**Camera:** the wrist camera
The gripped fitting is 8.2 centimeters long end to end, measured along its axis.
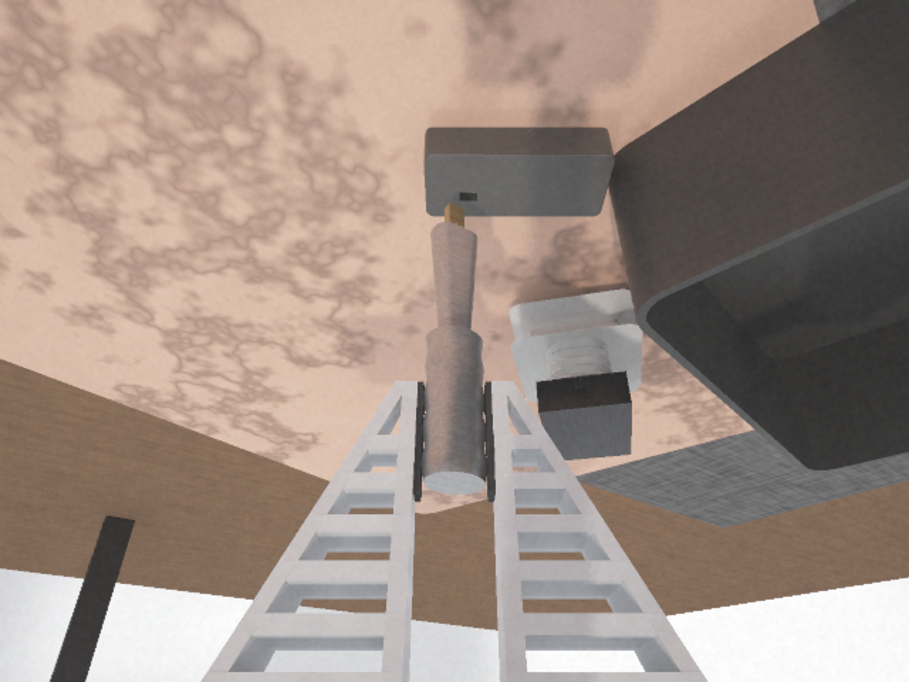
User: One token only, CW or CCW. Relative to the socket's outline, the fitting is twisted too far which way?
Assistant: CW
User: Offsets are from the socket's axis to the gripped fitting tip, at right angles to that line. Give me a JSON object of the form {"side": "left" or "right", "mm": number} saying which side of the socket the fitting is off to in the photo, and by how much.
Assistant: {"side": "left", "mm": 4.1}
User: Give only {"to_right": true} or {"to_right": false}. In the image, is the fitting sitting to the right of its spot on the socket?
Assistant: {"to_right": false}
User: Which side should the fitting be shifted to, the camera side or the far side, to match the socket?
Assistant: The far side, 7.5 mm.
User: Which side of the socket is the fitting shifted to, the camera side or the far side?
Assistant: The camera side, 7.5 mm.
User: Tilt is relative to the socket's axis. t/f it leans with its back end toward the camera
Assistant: true
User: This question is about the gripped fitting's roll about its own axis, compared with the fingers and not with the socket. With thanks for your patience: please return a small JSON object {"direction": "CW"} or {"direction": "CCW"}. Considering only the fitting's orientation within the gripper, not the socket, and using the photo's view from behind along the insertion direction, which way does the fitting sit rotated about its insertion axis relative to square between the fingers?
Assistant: {"direction": "CW"}
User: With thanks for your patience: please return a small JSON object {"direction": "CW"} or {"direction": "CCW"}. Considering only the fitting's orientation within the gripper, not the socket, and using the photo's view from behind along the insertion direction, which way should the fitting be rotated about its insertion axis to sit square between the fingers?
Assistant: {"direction": "CCW"}
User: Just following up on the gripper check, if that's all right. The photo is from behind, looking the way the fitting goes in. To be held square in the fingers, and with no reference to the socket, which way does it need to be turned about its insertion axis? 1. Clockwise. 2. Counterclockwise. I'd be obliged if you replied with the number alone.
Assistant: 2
